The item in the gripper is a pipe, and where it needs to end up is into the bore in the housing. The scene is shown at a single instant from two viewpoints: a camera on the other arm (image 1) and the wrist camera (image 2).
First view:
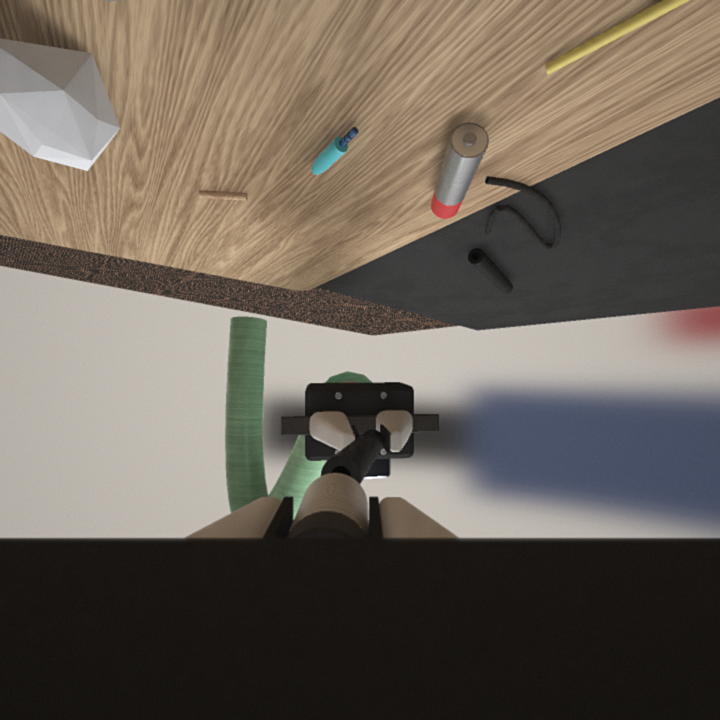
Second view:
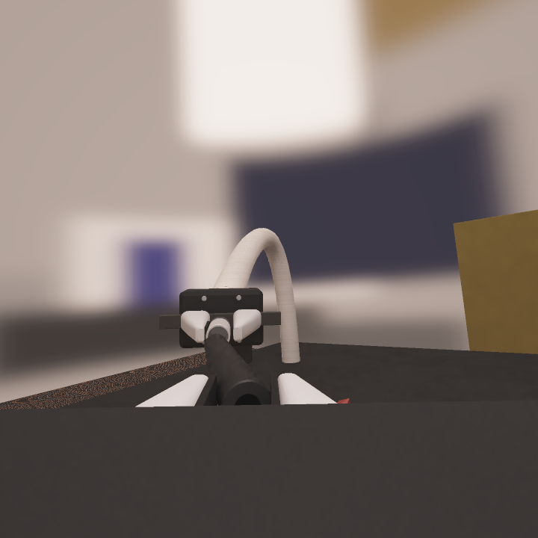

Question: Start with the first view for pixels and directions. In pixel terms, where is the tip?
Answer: (340, 476)
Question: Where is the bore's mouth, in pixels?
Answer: (335, 505)
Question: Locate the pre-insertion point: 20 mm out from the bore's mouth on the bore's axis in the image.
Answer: (339, 481)
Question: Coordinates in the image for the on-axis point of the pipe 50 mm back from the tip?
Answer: (359, 455)
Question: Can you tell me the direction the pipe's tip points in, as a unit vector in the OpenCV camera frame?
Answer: [-0.13, -0.11, -0.99]
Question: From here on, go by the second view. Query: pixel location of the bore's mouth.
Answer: (218, 336)
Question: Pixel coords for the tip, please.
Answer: (215, 345)
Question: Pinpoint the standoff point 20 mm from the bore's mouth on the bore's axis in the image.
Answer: (216, 343)
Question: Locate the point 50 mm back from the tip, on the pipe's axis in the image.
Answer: (223, 361)
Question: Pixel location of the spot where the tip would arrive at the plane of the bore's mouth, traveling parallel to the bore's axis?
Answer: (218, 334)
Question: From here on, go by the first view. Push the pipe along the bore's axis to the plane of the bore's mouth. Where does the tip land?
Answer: (334, 511)
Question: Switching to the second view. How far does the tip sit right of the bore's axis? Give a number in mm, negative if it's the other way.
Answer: -0.1
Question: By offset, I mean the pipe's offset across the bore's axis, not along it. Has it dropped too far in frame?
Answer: No
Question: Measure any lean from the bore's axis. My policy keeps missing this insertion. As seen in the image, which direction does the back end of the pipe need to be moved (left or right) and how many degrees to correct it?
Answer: Left, 7 degrees
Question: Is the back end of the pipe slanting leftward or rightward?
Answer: It slants rightward.
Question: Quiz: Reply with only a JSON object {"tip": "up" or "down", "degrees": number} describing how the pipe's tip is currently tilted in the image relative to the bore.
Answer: {"tip": "down", "degrees": 6}
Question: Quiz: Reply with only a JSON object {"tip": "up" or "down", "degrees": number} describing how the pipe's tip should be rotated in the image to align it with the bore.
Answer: {"tip": "up", "degrees": 6}
